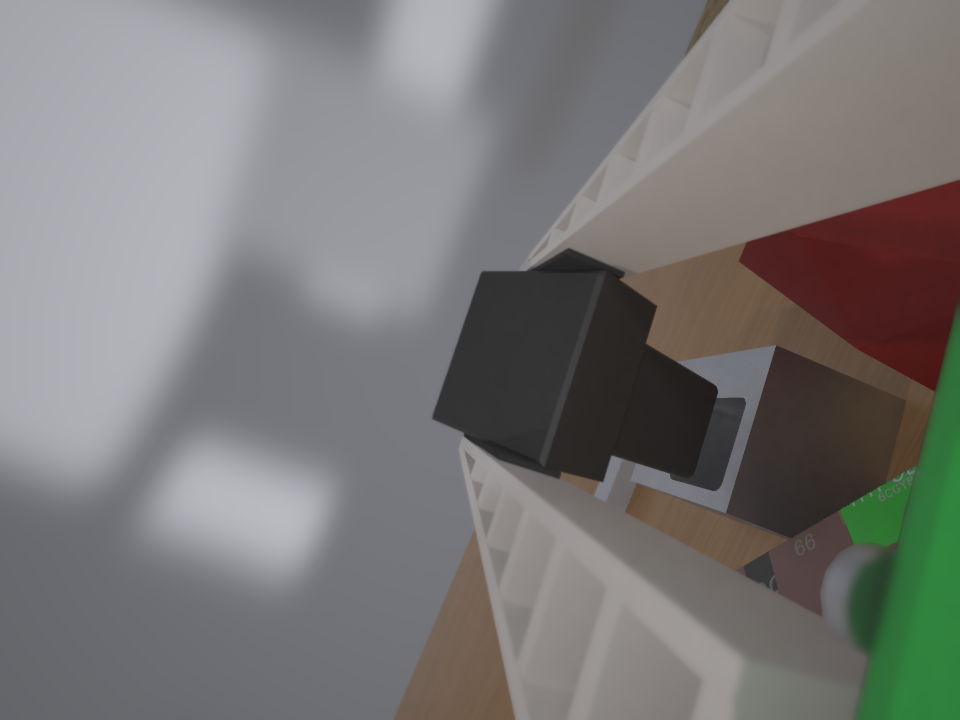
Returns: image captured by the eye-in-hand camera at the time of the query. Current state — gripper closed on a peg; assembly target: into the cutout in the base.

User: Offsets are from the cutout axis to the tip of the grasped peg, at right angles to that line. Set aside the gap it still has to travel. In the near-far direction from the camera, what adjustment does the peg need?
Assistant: Move it farther from the camera.
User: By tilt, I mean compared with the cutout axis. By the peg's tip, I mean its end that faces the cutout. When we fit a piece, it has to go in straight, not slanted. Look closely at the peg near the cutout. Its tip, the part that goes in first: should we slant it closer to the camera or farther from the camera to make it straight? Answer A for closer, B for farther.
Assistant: A
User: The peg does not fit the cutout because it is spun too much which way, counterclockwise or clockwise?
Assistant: clockwise
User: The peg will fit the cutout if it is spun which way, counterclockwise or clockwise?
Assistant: counterclockwise
